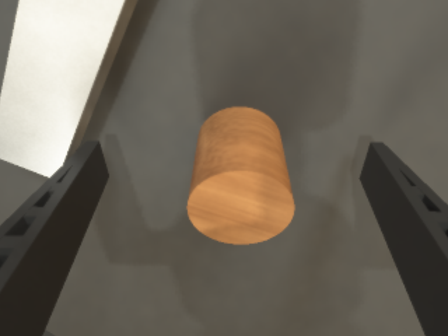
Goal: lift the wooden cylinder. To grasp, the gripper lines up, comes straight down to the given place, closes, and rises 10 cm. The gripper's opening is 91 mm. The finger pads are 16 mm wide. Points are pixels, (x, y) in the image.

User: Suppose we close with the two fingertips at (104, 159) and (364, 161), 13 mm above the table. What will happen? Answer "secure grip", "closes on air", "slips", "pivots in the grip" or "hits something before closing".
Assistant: secure grip
